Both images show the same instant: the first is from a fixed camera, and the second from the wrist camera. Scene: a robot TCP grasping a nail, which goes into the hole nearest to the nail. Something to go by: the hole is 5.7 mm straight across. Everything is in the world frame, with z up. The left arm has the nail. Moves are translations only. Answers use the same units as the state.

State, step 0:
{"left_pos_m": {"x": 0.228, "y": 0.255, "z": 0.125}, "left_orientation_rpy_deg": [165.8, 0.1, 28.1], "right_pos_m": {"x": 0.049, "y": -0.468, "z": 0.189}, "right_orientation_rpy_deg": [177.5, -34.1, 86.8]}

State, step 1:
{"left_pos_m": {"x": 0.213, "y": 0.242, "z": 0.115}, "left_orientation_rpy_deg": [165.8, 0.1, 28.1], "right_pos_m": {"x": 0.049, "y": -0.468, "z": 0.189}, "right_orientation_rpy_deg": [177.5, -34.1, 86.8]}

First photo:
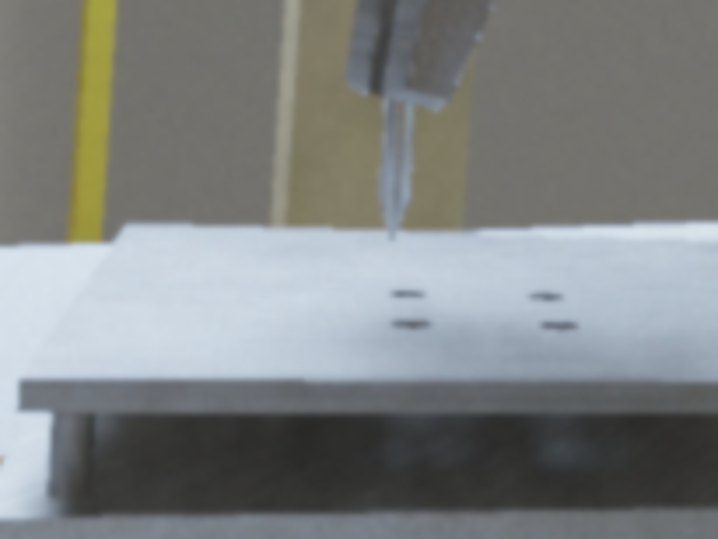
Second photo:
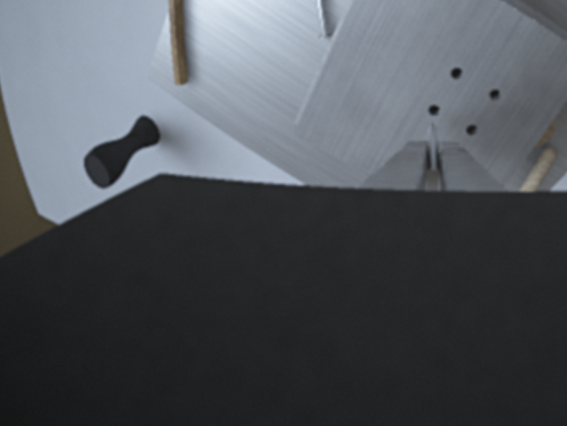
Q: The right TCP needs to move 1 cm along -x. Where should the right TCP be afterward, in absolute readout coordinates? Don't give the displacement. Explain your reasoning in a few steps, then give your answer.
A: Now at {"x": 0.049, "y": -0.468, "z": 0.189}
Move by {"x": -0.010, "y": 0.000, "z": 0.000}
x: 0.049 - 0.010 = 0.039
y: -0.468 + 0.000 = -0.468
z: 0.189 + 0.000 = 0.189
Answer: {"x": 0.039, "y": -0.468, "z": 0.189}

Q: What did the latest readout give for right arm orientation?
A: [177.5, -34.1, 86.8]
